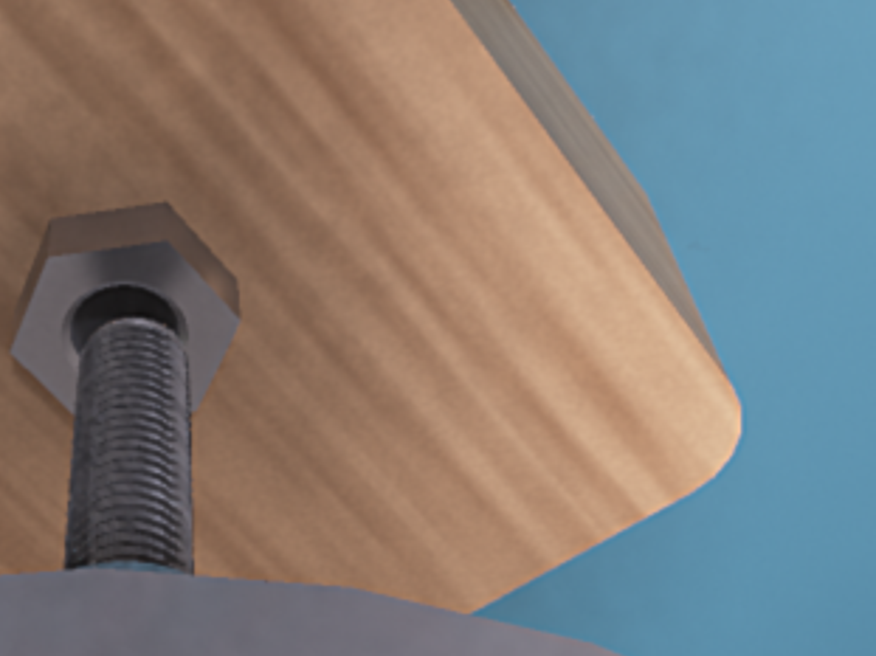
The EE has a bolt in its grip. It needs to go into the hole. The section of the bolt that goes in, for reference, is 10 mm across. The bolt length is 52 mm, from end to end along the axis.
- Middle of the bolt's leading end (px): (134, 364)
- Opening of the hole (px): (124, 336)
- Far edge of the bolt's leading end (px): (133, 410)
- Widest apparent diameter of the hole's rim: 110 px
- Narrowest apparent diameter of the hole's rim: 92 px
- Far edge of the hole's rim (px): (124, 382)
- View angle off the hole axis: 33°
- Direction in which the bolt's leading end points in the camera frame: [0.03, -0.58, 0.81]
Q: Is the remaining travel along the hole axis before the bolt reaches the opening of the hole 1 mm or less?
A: No
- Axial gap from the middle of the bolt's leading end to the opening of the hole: 8.8 mm
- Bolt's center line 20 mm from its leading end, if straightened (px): (132, 504)
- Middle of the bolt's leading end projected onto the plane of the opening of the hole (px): (134, 310)
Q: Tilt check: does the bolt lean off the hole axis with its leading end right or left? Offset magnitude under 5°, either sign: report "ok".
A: ok
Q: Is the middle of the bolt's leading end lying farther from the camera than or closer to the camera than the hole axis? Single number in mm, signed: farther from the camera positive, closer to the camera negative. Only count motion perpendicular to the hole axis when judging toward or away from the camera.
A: -2.8
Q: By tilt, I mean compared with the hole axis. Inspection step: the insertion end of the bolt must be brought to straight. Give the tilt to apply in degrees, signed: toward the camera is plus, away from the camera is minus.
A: 4°
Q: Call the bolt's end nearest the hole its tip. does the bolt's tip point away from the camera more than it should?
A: yes
